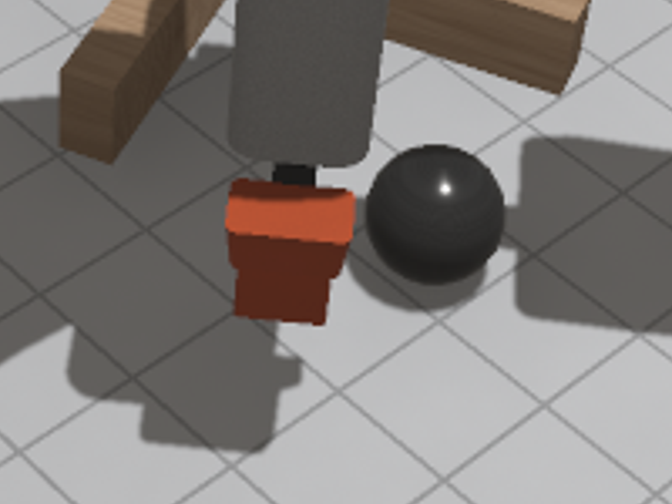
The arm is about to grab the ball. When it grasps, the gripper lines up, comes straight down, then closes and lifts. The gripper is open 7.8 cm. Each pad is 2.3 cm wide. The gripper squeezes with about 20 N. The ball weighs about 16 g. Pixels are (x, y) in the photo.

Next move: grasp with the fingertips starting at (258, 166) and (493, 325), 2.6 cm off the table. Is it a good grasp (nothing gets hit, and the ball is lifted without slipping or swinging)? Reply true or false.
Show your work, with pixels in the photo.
Way in: clear.
The fingers overlap it by 0.4 cm from their tips.
They meet a corner or a slope.
That's too steep for friction to hold.
Answer: false
